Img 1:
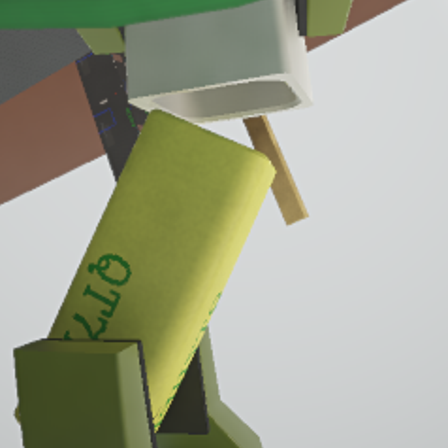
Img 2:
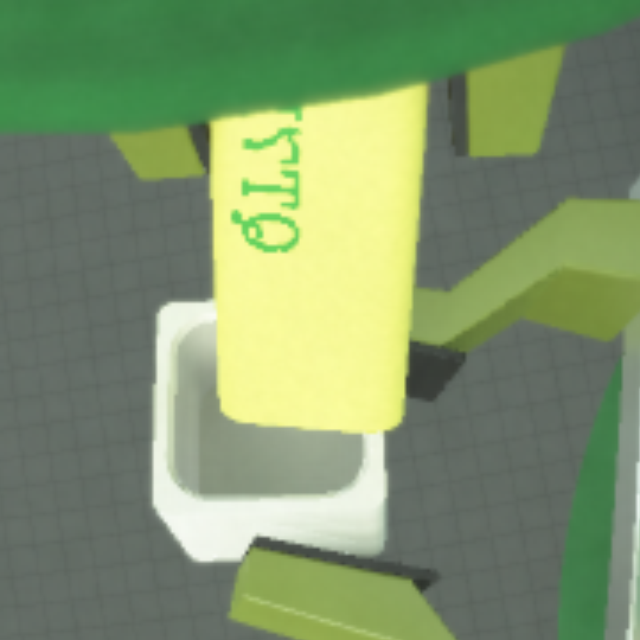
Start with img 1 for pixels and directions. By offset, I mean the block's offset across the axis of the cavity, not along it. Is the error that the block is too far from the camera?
No

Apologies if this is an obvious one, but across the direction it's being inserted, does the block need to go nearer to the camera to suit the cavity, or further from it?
further

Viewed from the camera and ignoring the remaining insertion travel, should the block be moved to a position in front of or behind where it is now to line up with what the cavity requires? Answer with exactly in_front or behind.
behind

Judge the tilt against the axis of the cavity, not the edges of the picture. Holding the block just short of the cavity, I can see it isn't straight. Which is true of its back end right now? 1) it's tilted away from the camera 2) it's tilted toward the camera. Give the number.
1

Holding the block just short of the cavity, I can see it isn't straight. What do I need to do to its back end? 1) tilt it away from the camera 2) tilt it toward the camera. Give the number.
2

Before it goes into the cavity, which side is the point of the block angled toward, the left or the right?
It's angled toward the right.

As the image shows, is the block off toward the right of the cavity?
No

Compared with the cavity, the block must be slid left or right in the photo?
Right
